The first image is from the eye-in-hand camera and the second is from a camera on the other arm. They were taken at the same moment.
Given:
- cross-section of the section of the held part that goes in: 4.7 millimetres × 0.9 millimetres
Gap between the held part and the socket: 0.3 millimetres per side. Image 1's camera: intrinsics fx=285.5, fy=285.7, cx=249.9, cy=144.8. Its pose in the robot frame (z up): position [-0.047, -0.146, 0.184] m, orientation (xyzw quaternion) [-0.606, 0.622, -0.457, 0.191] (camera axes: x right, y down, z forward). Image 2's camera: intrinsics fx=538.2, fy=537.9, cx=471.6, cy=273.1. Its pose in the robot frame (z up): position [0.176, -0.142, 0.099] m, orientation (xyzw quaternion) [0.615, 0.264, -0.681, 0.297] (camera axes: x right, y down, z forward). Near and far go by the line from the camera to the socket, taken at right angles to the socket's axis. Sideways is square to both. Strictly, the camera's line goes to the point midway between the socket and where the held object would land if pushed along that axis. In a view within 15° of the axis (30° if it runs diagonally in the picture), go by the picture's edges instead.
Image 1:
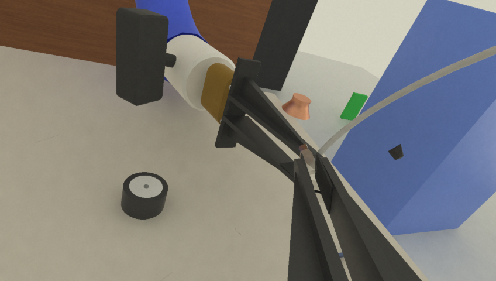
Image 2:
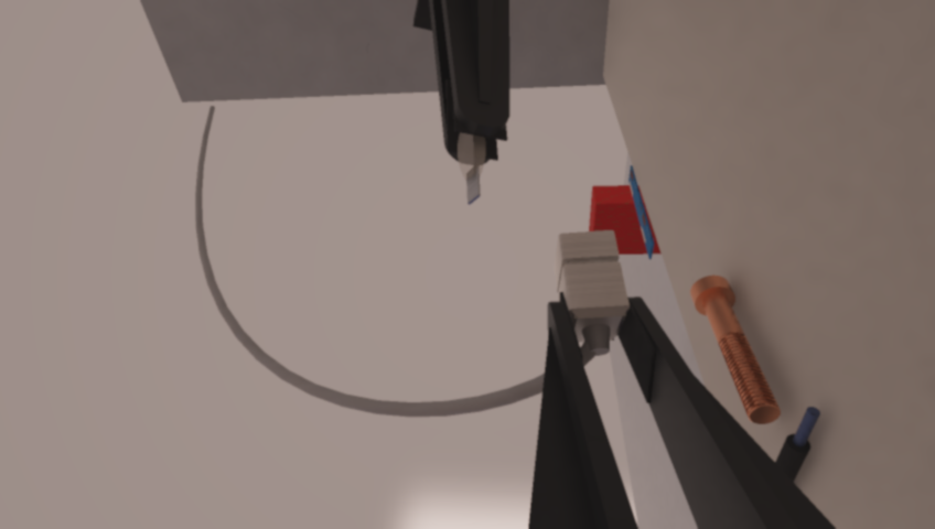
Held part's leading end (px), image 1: [302, 145]
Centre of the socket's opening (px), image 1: [317, 191]
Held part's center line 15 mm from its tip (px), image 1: [307, 159]
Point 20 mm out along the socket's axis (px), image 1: [325, 213]
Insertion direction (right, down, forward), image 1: [-0.01, -0.46, 0.89]
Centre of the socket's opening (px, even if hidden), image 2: [582, 250]
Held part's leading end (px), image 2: [473, 199]
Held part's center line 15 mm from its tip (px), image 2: [471, 154]
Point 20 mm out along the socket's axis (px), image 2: [572, 194]
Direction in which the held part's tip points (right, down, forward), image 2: [0.04, 0.86, -0.51]
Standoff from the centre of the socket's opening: 2.9 mm
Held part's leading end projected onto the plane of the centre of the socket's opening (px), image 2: [474, 209]
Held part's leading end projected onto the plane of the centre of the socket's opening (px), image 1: [301, 143]
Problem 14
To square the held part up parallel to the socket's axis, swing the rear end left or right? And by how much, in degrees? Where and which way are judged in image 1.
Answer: 0°
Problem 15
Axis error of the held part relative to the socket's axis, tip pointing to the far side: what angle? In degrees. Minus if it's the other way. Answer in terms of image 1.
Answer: 0
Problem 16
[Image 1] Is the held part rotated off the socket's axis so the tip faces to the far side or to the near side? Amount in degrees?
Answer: 0°
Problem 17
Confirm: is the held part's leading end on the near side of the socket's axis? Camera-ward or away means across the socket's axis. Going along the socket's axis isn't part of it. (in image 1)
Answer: Yes
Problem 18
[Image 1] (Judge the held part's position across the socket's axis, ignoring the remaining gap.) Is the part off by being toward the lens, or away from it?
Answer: Toward the lens, 36.2 mm.
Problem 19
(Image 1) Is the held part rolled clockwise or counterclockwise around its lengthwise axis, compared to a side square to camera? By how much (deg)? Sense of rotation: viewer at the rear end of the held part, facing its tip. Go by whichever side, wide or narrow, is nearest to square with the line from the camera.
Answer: Can't tell exactly from this view: probably between 2° clockwise and 37° counterclockwise. I'd look again from closer, or from another side.
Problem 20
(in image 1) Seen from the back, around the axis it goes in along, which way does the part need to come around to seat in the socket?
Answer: Clockwise
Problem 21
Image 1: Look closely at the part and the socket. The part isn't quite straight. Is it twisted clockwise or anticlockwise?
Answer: anticlockwise
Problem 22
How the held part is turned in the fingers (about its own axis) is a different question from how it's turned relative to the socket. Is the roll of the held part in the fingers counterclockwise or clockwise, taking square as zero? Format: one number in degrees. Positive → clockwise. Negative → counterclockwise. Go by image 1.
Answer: -22
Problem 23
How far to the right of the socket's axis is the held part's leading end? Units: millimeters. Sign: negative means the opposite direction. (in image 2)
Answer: -26.4
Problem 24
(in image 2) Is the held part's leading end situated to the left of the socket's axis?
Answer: Yes
